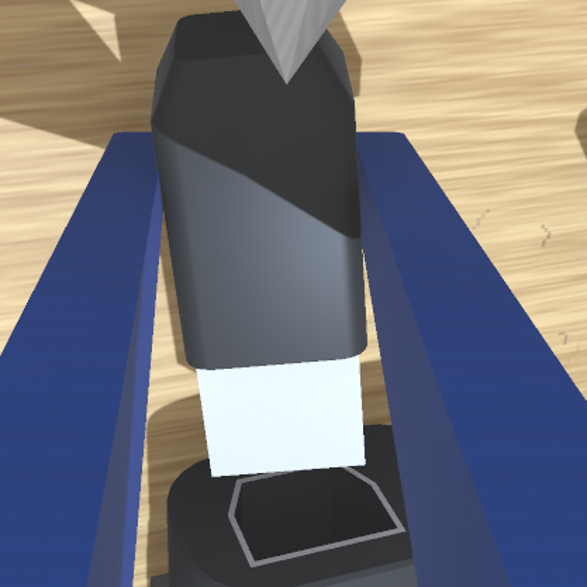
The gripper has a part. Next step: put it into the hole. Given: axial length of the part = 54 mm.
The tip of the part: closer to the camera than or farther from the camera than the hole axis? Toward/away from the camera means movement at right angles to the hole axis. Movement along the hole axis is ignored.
farther
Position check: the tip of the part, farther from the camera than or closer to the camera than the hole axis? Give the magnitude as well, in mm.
farther, 2 mm
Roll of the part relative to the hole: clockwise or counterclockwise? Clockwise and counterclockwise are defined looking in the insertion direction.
clockwise
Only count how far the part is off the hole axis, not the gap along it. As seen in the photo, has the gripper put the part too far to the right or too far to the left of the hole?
It has put it too far to the left.
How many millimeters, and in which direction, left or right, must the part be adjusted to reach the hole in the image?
3 mm, right
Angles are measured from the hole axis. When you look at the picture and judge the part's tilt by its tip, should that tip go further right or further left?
The tip should go further left.
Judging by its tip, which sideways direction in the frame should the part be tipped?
Left
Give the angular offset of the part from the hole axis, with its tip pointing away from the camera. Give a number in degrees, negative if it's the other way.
3
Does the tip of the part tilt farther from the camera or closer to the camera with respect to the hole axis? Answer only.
farther
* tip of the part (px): (285, 434)
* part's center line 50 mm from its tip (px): (249, 68)
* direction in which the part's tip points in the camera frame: [0.10, 0.87, 0.48]
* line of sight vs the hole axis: 48 deg
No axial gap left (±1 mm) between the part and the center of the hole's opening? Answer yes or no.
no
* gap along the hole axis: 10 mm
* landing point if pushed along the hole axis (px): (283, 494)
